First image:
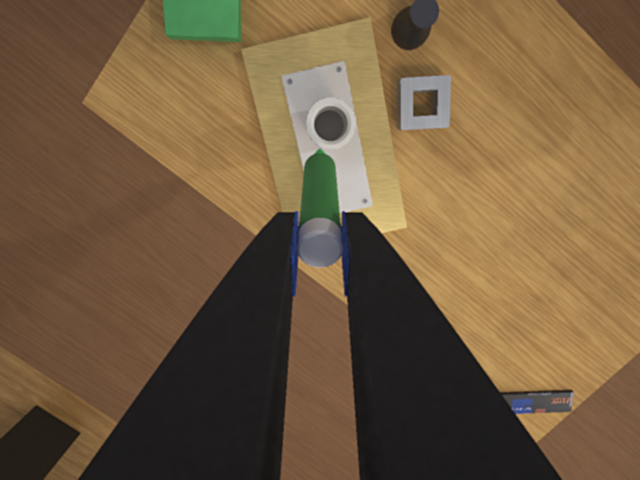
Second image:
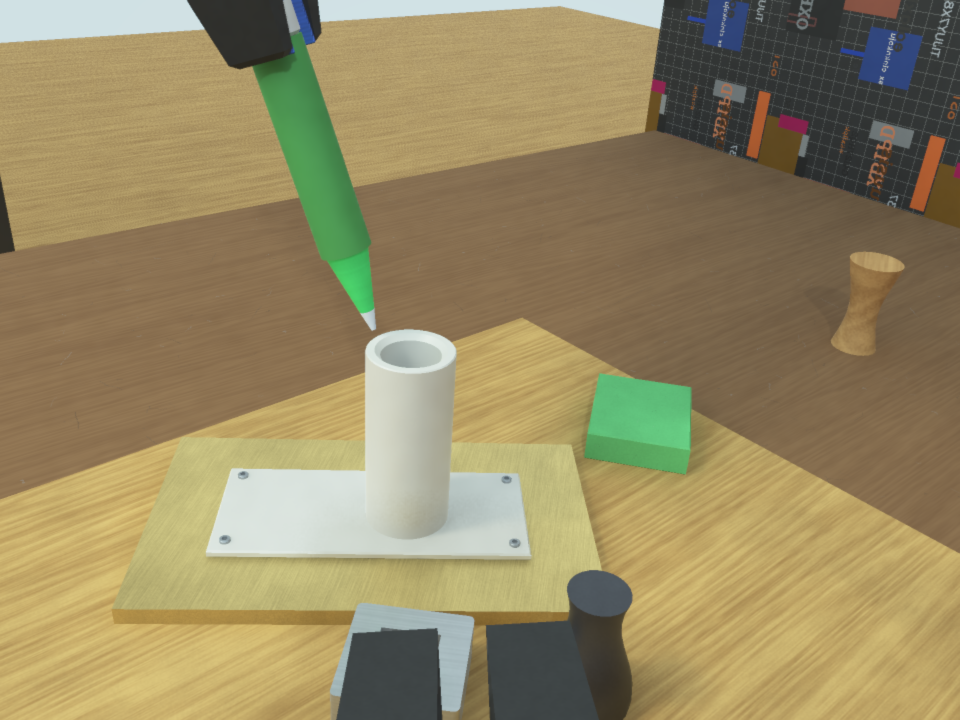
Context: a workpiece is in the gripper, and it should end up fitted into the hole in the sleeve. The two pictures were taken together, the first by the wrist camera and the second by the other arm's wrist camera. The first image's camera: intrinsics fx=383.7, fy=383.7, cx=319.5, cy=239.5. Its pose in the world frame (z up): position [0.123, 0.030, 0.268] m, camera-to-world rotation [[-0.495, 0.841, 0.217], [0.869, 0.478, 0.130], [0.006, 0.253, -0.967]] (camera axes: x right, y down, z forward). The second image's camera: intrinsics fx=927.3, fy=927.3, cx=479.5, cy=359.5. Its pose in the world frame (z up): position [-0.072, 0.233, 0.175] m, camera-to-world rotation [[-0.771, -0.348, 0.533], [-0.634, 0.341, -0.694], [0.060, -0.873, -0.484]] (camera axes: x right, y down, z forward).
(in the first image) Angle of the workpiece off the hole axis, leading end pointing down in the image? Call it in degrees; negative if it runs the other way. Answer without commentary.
-19
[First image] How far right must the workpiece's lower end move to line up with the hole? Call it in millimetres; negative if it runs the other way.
7
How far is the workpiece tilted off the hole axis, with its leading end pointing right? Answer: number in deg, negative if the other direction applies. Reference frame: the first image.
0
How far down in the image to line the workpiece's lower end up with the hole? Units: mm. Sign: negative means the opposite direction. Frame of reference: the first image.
-15
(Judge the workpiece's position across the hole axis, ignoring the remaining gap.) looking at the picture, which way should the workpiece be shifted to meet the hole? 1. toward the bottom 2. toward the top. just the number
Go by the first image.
2
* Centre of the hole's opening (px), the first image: x=330, y=123
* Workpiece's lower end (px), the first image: x=319, y=149
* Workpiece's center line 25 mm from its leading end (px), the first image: x=319, y=165
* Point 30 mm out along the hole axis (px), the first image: x=332, y=121
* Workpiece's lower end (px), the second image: x=373, y=329
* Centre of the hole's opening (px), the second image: x=411, y=349
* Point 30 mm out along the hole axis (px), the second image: x=413, y=266
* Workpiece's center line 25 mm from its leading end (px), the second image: x=350, y=261
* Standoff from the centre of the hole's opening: 2 mm
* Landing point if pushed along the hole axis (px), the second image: x=373, y=335
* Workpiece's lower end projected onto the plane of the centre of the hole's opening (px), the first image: x=319, y=148
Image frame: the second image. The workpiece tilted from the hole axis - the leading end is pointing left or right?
Right
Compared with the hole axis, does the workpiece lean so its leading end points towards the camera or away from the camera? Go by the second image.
Towards
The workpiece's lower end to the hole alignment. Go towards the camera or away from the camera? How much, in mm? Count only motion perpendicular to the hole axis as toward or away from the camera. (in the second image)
10 mm towards
